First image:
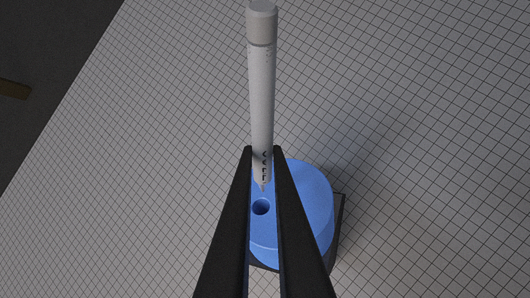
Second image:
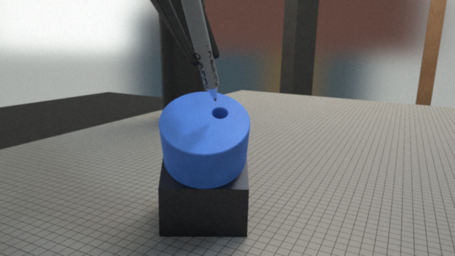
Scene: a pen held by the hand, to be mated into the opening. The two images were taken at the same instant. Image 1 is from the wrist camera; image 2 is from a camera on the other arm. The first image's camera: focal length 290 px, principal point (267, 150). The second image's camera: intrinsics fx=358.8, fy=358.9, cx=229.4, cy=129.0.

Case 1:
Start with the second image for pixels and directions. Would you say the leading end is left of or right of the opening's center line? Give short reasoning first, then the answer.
Leading end at (215, 101), opening at (219, 112)
Gap along the axis ≈ 13.1 mm
Pushed straight in, it lands at (215, 115)
Its miss has a component of 4.5 px left
Scale that way ≈ 1.46 px/mm
Offset = 4.5 / 1.46 = 3.1 mm
Final answer: Left

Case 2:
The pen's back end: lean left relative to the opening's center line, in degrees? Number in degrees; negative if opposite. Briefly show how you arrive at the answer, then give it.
Leading end at (215, 101)
50 mm back along its center line: (199, 36)
If it were straight, that would be at (216, 32)
The difference has a component of 16.8 px left
At about 1.81 px/mm, that's 16.8 / 1.81 = 9.3 mm
Its back end leans asin(9.3 / 50) = 11° that way, so its leading end points right
Final answer: 11

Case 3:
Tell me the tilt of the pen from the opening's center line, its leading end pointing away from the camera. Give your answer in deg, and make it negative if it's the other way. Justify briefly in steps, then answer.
Leading end at (215, 101)
50 mm back along its center line: (199, 36)
If it were straight, that would be at (216, 32)
The difference has a component of 2.7 px closer to the camera
At about 0.95 px/mm, that's 2.7 / 0.95 = 2.8 mm
Its back end leans asin(2.8 / 50) = 3° that way, so its leading end points farther from the camera
Final answer: 3

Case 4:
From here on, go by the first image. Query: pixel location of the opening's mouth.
(260, 206)

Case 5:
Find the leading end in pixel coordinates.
(262, 191)

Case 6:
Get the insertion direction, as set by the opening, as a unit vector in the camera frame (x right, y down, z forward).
[0.18, 0.63, 0.76]

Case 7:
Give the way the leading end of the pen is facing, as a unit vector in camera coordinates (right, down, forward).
[-0.01, 0.63, 0.78]

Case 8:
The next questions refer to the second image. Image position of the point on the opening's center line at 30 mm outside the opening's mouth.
(220, 77)

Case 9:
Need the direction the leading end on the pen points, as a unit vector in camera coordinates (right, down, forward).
[0.15, 0.65, 0.74]

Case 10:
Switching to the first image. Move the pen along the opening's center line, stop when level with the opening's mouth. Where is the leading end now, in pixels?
(267, 203)
